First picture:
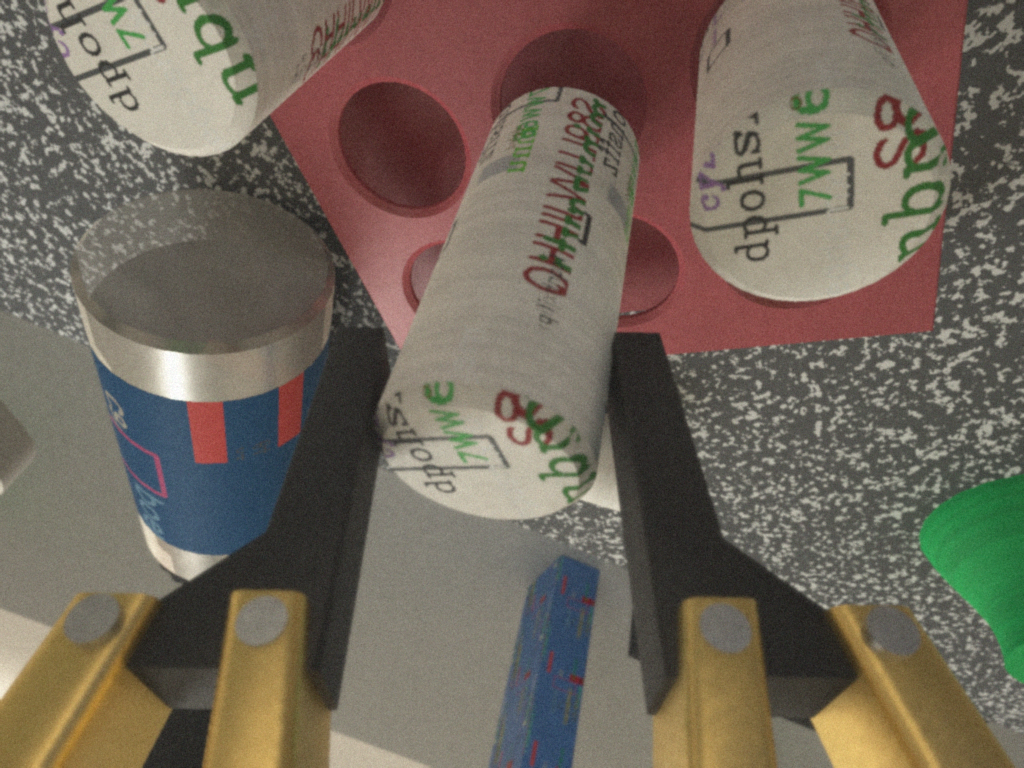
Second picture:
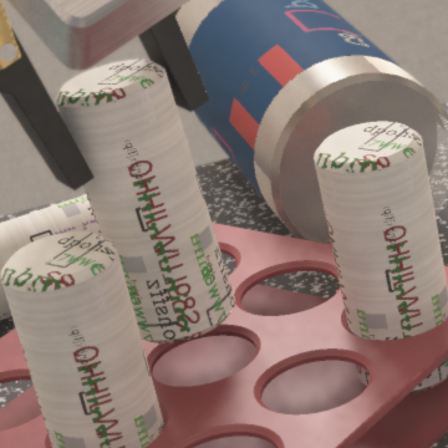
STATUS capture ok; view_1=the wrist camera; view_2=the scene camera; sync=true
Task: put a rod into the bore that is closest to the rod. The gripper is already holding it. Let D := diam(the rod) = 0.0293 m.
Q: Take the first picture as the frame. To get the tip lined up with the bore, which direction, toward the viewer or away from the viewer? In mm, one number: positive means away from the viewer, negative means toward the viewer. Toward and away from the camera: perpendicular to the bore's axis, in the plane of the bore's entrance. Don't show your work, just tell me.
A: -4.5
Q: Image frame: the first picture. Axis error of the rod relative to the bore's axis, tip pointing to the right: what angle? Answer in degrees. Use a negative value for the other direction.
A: -2.5
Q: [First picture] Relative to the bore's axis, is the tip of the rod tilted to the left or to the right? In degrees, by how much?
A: left, 2.5°
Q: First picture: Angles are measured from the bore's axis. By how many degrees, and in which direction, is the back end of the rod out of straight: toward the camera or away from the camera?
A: 4.7°, away from the camera
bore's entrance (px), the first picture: (570, 111)
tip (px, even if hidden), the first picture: (563, 156)
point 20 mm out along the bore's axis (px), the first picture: (553, 159)
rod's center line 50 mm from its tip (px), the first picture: (512, 344)
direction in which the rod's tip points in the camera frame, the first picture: [0.20, -0.76, 0.62]
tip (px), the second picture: (185, 320)
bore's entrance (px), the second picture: (202, 354)
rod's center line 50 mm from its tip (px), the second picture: (132, 154)
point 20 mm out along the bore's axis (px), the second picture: (186, 291)
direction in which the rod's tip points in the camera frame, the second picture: [0.21, 0.87, 0.44]
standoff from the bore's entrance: 9.3 mm
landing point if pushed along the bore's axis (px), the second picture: (193, 349)
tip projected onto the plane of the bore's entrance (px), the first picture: (570, 134)
